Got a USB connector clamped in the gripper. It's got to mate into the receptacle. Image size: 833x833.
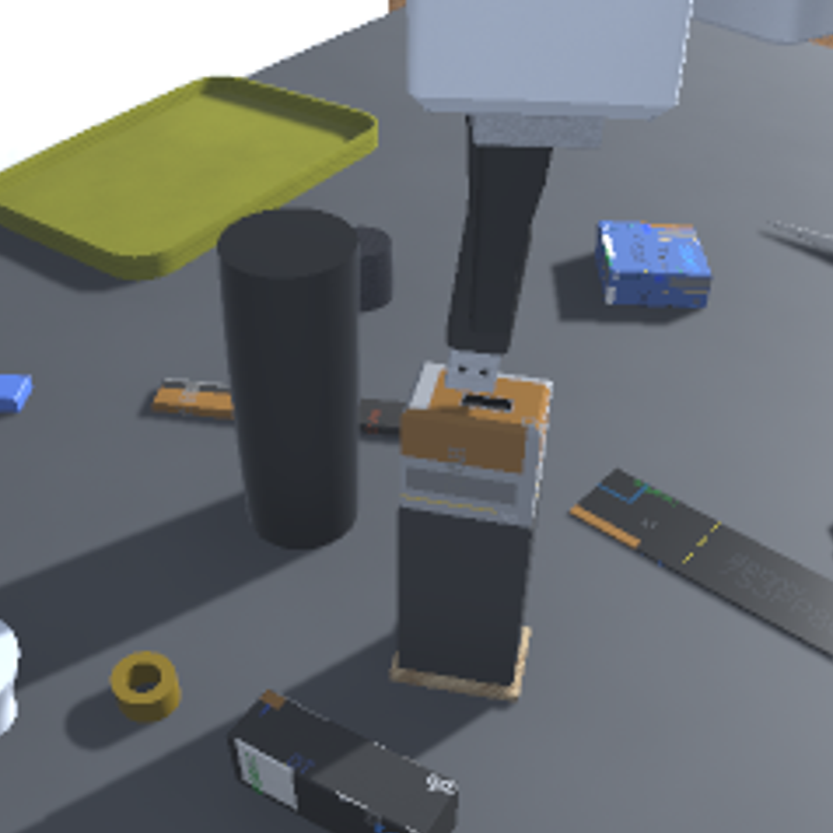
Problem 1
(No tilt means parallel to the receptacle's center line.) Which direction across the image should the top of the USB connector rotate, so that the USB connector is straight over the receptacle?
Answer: Left

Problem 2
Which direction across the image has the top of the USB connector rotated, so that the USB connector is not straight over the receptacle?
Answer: Right

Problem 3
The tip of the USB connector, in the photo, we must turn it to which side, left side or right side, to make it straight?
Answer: right

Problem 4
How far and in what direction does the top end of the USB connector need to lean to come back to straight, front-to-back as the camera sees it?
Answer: 9° toward the camera

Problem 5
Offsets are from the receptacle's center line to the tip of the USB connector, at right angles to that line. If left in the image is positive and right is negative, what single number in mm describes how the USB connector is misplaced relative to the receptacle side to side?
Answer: +4.8 mm
